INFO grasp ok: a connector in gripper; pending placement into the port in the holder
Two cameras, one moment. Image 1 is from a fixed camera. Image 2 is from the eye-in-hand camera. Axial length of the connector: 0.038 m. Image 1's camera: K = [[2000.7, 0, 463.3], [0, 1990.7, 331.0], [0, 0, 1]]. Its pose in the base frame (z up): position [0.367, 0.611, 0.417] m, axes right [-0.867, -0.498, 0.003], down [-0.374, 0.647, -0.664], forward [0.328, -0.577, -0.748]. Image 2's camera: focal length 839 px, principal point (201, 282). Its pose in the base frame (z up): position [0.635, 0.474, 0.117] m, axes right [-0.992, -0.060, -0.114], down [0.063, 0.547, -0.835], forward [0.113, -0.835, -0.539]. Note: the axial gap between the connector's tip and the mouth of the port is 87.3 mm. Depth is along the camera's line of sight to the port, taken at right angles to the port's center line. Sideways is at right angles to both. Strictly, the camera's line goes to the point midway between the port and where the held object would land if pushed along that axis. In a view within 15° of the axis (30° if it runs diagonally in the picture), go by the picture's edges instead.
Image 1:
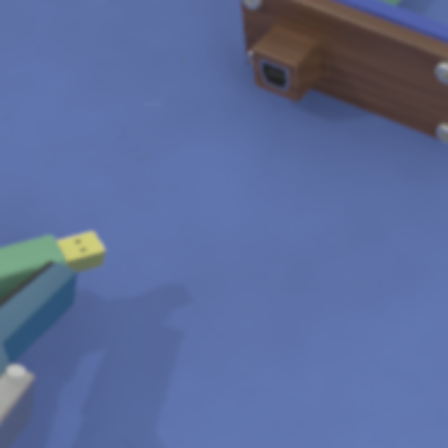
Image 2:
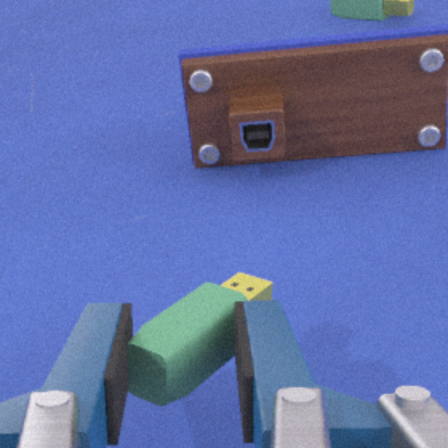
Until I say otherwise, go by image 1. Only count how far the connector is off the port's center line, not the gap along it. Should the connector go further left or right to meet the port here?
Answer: right
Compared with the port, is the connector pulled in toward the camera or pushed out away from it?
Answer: Pulled in
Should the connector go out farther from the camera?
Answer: Yes
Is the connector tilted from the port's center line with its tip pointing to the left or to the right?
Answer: Right
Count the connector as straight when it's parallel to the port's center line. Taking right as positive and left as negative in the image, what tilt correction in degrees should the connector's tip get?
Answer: -29°
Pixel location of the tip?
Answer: (99, 249)
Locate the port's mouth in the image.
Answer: (274, 75)
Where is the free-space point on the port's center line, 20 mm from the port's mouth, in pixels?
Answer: (237, 114)
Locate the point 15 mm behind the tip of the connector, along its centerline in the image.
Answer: (48, 263)
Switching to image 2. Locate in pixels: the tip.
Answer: (255, 292)
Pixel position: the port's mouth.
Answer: (257, 136)
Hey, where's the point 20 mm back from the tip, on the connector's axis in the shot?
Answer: (203, 331)
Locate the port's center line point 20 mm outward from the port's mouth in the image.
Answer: (257, 165)
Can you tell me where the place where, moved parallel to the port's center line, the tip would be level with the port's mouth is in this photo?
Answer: (257, 128)
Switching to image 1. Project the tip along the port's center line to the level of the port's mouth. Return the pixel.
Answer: (274, 69)
